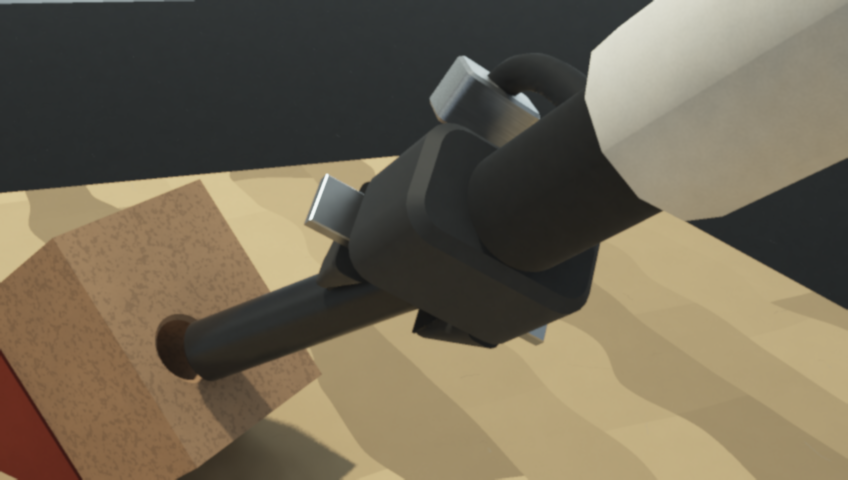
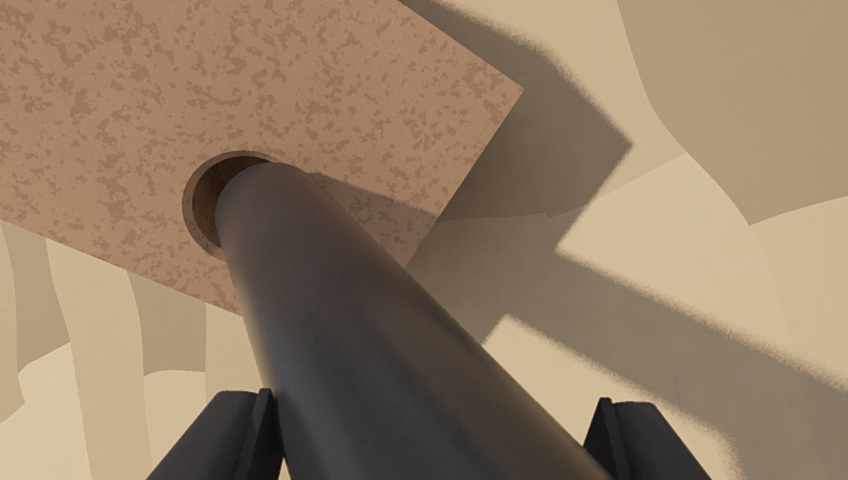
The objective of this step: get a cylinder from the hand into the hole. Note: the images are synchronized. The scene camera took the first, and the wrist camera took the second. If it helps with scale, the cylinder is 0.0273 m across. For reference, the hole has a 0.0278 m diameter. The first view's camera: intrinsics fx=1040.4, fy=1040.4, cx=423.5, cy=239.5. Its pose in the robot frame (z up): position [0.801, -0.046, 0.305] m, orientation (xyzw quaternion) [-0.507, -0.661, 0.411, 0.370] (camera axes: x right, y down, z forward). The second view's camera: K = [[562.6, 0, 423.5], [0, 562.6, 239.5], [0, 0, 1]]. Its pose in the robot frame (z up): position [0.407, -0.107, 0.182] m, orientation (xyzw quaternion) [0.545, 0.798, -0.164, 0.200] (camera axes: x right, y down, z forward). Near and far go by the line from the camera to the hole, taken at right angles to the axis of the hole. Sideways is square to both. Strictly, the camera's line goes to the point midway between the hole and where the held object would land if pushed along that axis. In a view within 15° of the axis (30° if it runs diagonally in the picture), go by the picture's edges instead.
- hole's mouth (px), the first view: x=187, y=347
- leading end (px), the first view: x=202, y=352
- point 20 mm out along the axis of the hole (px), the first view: x=214, y=330
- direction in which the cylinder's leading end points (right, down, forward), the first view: [-0.86, 0.33, 0.40]
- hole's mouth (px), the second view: x=248, y=211
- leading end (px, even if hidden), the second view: x=271, y=214
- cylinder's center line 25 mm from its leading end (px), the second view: x=292, y=248
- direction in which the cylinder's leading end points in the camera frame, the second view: [-0.41, -0.33, 0.85]
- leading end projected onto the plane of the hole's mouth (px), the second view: x=272, y=209
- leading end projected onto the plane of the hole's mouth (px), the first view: x=198, y=354

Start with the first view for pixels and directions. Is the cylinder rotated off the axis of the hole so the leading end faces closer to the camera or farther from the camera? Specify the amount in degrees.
11 degrees closer

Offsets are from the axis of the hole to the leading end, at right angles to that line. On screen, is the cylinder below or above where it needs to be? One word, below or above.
below

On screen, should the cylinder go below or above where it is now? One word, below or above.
above

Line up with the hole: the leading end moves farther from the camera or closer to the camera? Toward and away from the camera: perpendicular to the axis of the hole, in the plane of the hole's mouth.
closer

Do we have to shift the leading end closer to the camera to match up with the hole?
yes

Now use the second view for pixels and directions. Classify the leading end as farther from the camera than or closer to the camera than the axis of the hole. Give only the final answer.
closer

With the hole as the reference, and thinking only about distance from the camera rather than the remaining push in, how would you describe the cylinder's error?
Closer to the camera than the target
